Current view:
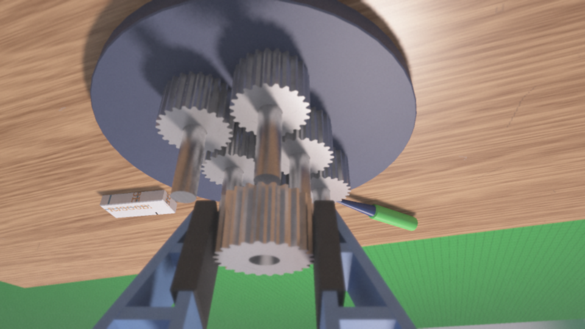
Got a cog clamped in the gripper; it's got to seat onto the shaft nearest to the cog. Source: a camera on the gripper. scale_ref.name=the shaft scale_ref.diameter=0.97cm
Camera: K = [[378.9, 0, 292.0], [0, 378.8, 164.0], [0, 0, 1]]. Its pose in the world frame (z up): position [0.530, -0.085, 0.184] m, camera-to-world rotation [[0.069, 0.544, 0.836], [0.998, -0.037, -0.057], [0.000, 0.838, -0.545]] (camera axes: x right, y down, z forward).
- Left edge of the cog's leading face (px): [224, 203]

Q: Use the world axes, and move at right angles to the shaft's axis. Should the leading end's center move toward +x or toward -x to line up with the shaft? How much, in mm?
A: 1 mm -x
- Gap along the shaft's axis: 9 mm

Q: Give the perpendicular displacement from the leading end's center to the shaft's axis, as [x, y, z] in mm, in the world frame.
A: [-1.5, 0.1, 0.0]

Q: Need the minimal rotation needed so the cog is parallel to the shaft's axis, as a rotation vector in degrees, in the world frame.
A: [0, 0, 0]
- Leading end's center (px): [266, 205]
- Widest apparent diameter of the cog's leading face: 84 px
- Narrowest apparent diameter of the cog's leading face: 38 px

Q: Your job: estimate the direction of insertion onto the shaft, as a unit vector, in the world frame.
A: [0.00, 0.00, -1.00]
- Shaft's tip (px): [267, 180]

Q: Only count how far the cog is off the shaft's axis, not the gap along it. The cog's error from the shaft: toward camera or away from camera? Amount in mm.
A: Away from camera, 1 mm.
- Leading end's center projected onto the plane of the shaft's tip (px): [267, 183]
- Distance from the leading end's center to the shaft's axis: 2 mm
